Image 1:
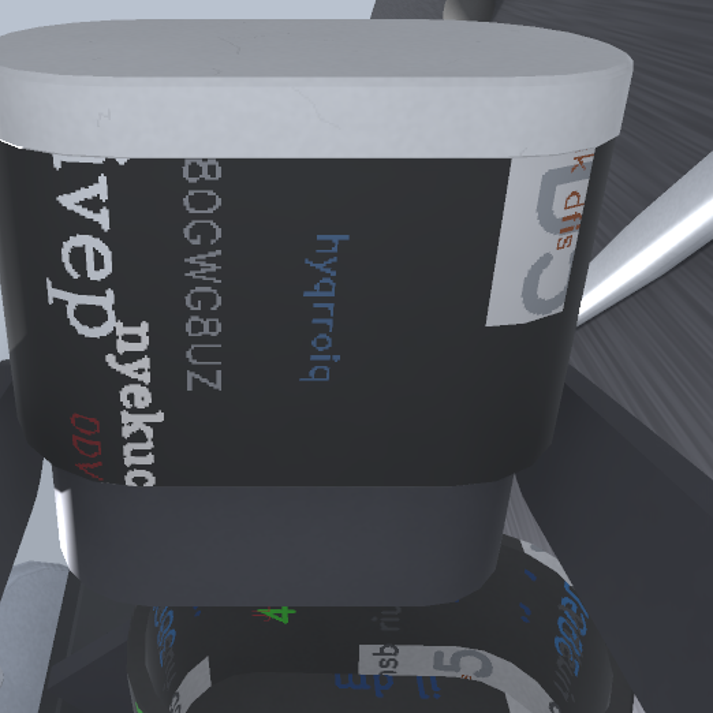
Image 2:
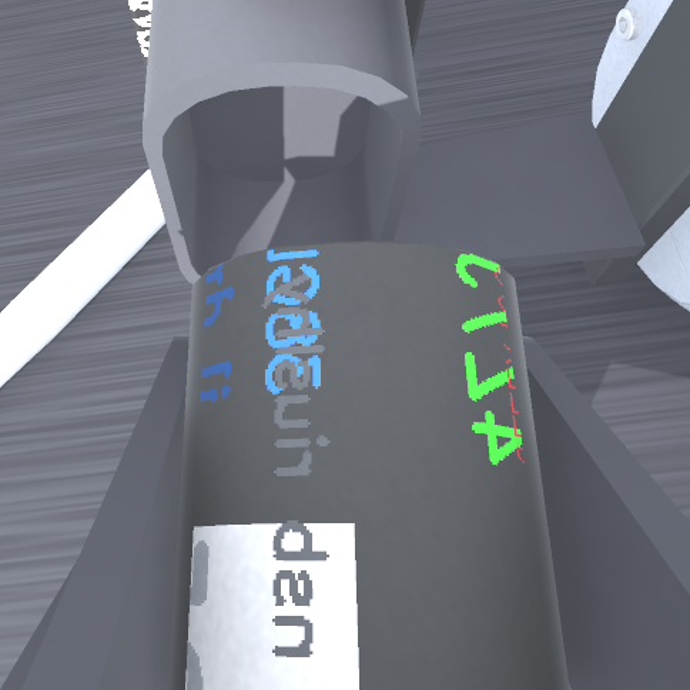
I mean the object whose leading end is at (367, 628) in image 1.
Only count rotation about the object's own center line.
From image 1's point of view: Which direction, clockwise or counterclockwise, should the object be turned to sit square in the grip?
Counterclockwise
